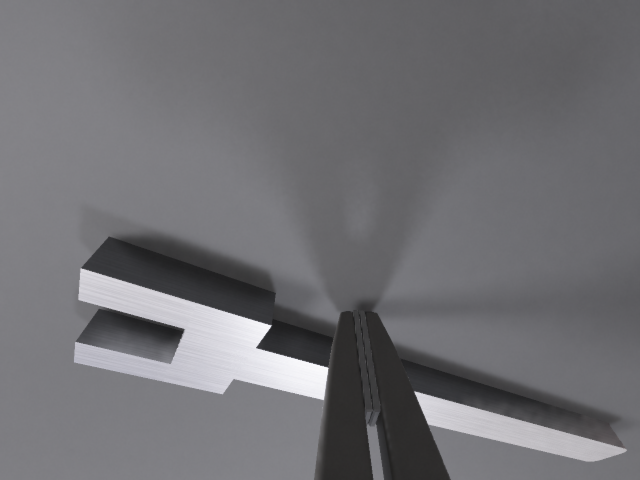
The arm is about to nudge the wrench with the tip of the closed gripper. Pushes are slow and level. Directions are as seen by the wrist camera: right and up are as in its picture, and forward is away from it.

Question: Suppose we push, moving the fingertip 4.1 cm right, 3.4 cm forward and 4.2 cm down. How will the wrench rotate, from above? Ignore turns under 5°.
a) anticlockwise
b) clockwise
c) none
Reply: c

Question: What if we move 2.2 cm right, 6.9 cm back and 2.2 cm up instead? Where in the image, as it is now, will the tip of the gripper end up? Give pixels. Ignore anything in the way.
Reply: (562, 290)
